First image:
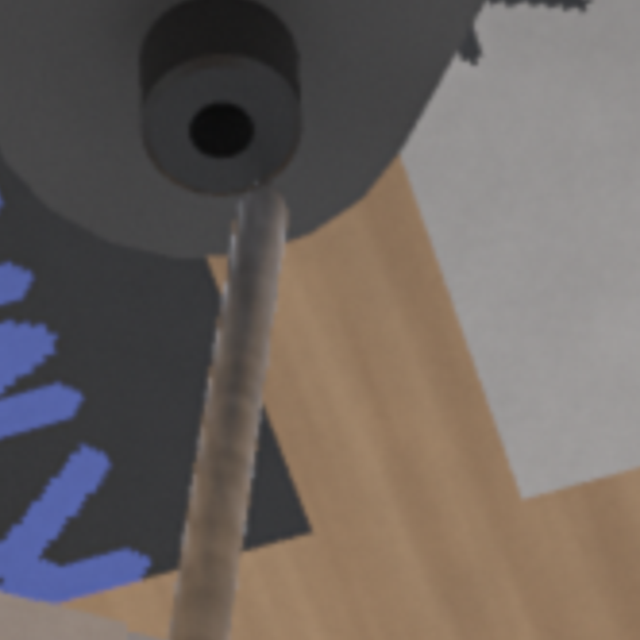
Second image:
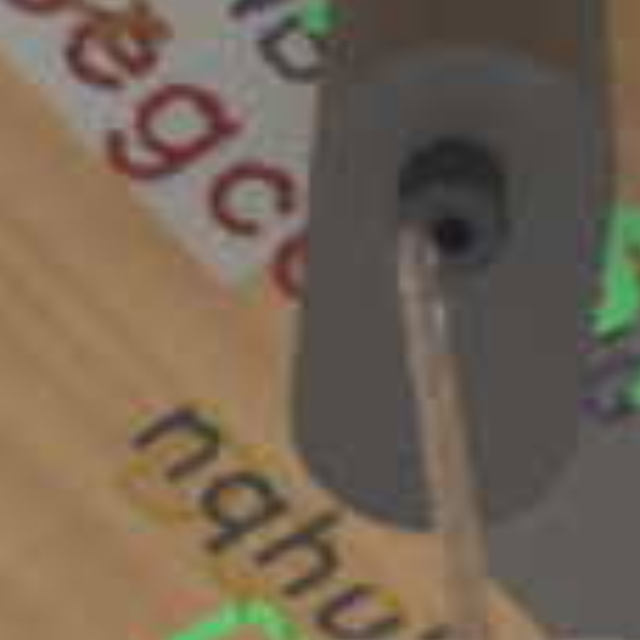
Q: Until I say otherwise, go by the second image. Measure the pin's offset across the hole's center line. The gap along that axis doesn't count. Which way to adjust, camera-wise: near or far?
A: Far.
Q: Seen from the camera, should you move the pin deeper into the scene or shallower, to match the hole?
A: Deeper
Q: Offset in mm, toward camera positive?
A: 1.3 mm
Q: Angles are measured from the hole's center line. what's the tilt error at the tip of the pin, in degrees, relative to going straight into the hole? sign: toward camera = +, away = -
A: -2°
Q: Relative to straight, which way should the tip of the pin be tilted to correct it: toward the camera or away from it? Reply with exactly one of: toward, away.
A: toward
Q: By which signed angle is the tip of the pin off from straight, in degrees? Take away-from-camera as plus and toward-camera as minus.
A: +2°
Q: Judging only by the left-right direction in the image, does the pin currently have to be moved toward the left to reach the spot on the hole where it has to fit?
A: No
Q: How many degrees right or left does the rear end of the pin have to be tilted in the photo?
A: 6° left.
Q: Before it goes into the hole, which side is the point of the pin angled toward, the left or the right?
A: It's angled toward the left.
